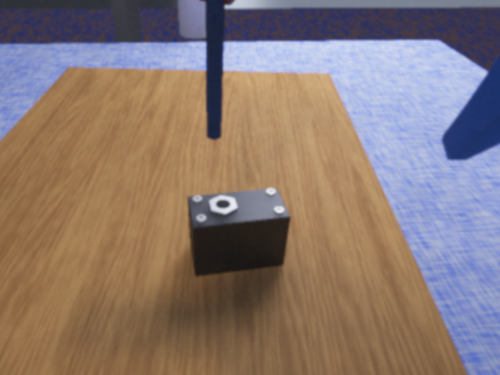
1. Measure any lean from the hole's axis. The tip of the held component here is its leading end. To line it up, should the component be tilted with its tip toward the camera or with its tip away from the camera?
Tilt it 9° with its tip toward the camera.
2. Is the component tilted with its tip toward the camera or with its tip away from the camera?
It's tilted 9° with its tip away from the camera.
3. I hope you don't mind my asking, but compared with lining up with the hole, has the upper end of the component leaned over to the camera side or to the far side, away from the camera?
Camera side
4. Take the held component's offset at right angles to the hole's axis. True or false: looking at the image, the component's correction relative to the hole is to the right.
True
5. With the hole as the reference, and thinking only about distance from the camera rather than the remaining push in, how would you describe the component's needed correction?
Closer to the camera
